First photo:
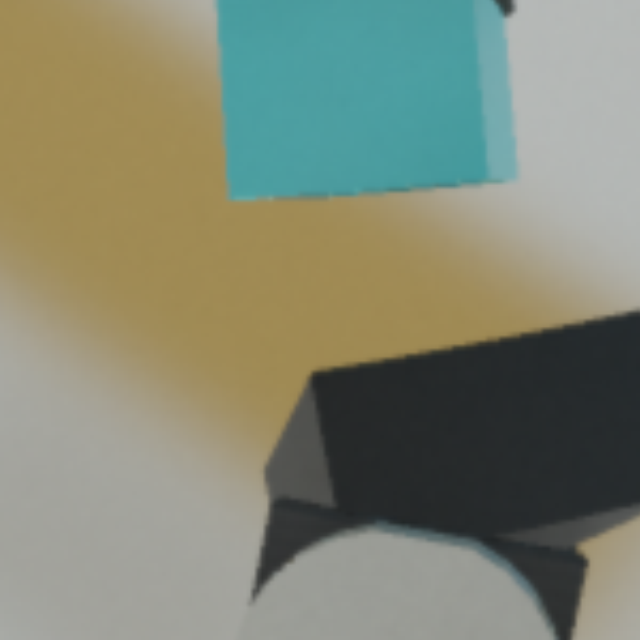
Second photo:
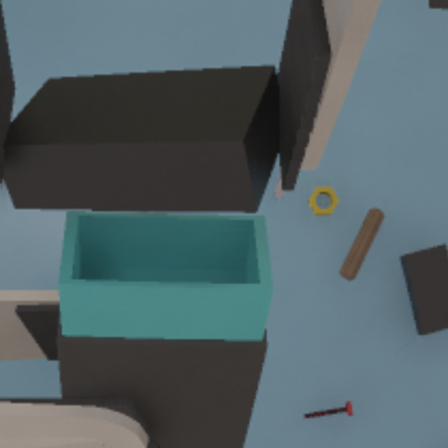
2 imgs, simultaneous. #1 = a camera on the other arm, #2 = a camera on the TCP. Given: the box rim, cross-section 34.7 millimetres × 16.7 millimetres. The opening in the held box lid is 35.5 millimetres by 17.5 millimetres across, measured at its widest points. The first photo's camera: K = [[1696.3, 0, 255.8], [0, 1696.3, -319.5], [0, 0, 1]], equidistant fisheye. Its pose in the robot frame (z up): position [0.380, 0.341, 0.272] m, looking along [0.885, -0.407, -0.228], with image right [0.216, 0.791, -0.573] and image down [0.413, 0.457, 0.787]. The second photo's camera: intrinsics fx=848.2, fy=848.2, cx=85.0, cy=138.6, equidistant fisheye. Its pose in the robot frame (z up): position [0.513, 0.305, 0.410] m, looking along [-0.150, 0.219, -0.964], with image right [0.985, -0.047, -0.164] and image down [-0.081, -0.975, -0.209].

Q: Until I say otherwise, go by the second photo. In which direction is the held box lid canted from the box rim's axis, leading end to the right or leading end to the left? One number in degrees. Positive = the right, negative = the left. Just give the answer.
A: 15
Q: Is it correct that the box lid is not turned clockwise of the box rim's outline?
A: No
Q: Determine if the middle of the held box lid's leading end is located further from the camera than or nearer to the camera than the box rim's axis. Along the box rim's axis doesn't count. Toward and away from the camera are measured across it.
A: further
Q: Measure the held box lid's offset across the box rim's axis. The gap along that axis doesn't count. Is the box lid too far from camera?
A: Yes
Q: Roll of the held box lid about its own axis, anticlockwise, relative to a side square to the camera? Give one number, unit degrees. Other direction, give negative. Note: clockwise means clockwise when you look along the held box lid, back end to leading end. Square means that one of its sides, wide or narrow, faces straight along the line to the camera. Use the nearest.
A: -27
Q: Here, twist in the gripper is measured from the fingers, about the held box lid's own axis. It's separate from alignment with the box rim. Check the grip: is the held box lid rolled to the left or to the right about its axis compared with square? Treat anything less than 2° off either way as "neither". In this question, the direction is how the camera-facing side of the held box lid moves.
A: left
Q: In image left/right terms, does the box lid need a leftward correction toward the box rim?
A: No
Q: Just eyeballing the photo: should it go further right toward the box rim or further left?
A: It should go further right.
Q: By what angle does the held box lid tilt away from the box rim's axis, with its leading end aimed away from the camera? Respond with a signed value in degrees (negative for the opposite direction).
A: -9
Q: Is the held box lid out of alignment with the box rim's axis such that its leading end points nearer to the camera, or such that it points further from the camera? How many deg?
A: nearer, 9°
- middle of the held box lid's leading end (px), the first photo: [429, 401]
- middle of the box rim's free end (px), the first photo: [392, 190]
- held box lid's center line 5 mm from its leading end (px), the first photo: [443, 467]
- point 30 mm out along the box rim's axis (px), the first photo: [420, 586]
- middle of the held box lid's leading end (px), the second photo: [151, 171]
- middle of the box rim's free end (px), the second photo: [166, 248]
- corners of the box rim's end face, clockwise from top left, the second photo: [66, 211], [264, 215], [273, 288], [58, 283]
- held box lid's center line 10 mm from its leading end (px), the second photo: [136, 116]
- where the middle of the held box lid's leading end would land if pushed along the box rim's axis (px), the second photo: [149, 240]
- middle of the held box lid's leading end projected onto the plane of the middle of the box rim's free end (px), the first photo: [413, 188]
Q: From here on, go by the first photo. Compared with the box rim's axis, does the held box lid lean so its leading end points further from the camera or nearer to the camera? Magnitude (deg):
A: further, 16°
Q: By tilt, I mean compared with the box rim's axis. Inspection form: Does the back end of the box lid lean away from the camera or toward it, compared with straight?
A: The back end leans 16° toward the camera.
